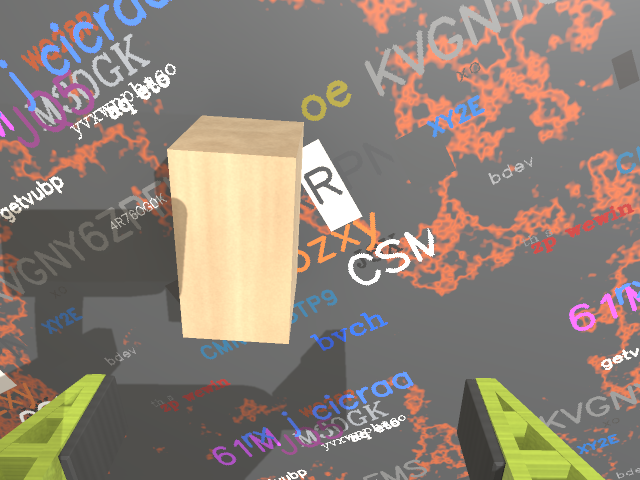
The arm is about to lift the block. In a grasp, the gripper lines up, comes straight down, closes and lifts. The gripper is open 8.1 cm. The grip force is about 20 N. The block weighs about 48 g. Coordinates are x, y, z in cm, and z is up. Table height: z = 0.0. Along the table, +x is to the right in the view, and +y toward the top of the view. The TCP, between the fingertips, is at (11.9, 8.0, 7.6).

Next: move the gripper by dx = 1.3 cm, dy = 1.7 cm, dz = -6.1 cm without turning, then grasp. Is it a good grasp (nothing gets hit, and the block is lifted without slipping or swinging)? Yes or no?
No

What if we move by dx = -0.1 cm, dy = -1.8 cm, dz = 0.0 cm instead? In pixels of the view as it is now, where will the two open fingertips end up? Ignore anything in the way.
(131, 454) and (446, 458)

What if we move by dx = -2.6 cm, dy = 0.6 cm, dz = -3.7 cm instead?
(79, 293) and (346, 295)

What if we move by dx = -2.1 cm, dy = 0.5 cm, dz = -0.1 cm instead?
(34, 380) and (374, 384)

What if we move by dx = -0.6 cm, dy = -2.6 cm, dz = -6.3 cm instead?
(183, 327) and (397, 329)

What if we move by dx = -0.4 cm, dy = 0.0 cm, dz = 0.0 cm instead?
(104, 401) and (441, 405)

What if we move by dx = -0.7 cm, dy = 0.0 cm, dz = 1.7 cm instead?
(61, 461) and (447, 467)

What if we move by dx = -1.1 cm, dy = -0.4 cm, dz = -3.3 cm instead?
(130, 328) and (395, 330)
